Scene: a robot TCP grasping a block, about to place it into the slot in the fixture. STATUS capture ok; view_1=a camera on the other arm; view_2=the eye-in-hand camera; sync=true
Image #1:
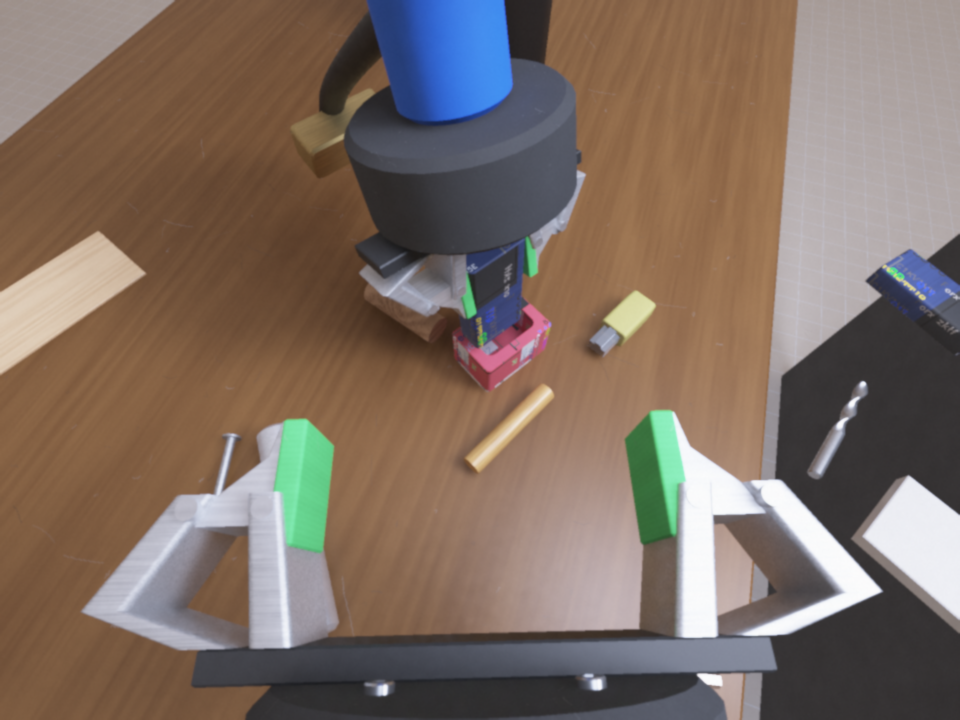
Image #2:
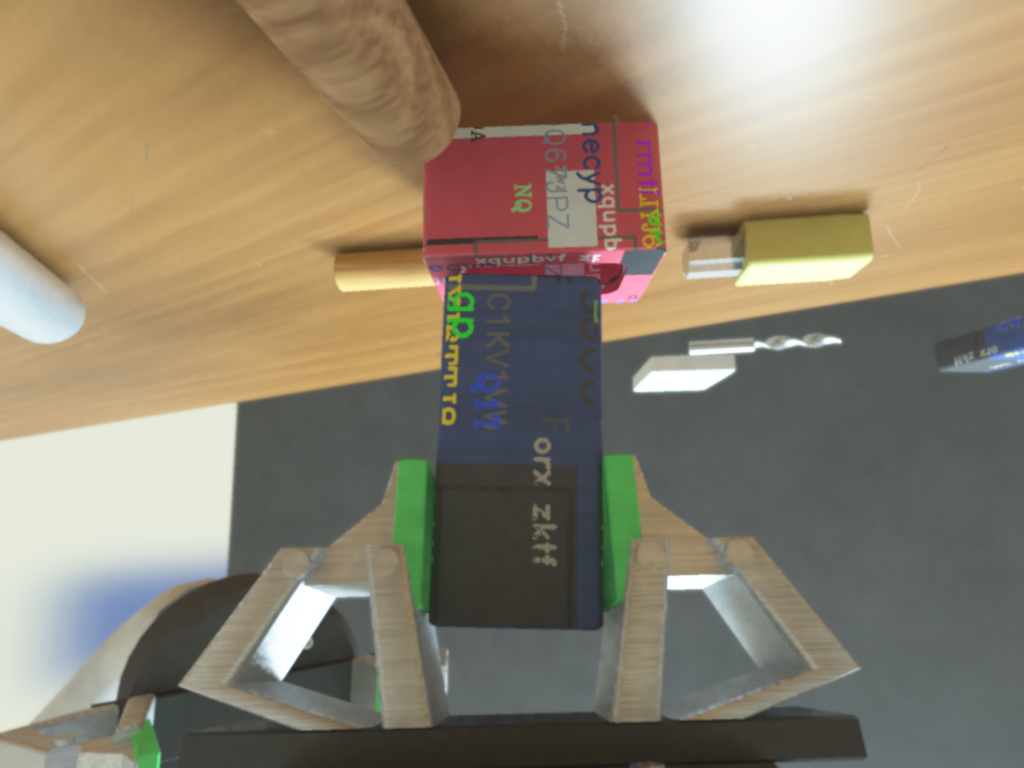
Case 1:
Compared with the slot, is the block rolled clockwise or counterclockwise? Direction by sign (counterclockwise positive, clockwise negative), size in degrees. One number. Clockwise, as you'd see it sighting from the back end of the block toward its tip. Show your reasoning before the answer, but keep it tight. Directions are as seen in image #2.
Across its tip, its midline runs from [451, 286] to [594, 289]
Matched to the slot, that would run from [451, 287] to [595, 289]
So it's rolled about 1° clockwise
=> -1

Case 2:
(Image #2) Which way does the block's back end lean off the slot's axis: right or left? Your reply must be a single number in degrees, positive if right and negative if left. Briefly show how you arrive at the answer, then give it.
Tip at [522, 288]
50 mm back along its center line: [517, 529]
If it were straight, that would be at [529, 529]
The difference has a component of 11.4 px left
At about 5.07 px/mm, that's 11.4 / 5.07 = 2.2 mm
Its back end leans asin(2.2 / 50) = 3° that way, so its tip points right
=> -3

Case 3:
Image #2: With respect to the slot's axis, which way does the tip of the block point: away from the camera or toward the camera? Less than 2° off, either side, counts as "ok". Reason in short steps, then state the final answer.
If it were straight, the block would be seen about 70° from end-on
It's seen about 69° from end-on
Its back end leans 70 - 69 = 1° toward the camera, so its tip points away from the camera
=> ok

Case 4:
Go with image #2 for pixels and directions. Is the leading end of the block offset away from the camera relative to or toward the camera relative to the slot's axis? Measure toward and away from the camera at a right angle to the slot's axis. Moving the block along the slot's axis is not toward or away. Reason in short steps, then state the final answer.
Image #2: tip at [522, 288], slot at [542, 282]
Image #1: tip at [491, 324], slot at [502, 328]
Let g be the gap along the axis, d the offset away from image #2's camera, and s the offset to the right in image #2
s ≈ -4.3 mm
In image #2 it looks 1.1 mm out along the axis: 0.94 g + 0.35 d + 0.01 s = 1.1
In image #1 it looks 1.6 mm out along the axis: 0.53 g - 0.58 d + 0.62 s = 1.6
Solving: g = 3.0 mm, d = -4.7 mm
=> toward

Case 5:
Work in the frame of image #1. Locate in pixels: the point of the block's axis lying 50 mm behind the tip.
[488, 269]

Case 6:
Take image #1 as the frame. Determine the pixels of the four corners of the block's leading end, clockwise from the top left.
[461, 331], [503, 301], [520, 318], [478, 349]

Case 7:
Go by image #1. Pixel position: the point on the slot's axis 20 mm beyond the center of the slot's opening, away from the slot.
[503, 308]

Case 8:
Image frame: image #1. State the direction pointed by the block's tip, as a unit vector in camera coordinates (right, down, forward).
[0.04, 0.46, 0.89]

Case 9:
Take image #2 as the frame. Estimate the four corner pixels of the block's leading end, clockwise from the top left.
[446, 272], [600, 276], [590, 301], [454, 298]

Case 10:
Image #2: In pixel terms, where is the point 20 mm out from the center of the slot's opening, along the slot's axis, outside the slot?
[545, 370]

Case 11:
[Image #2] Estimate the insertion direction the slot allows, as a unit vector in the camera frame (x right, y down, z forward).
[-0.02, -0.99, 0.17]

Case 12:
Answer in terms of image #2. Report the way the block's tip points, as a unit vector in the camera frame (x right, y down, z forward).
[0.02, -0.98, 0.19]

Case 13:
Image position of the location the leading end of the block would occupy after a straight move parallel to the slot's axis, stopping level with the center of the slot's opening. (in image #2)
[522, 275]

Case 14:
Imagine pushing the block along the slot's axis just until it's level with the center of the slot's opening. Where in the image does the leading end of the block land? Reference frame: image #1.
[490, 327]

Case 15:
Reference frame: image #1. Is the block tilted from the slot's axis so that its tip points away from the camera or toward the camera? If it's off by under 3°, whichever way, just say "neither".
neither

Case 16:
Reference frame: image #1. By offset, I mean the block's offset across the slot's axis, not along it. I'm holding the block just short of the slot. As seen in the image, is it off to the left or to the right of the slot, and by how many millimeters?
To the left, 6.4 mm

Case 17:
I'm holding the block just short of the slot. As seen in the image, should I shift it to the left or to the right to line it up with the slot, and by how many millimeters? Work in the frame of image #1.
To the right, 6.4 mm
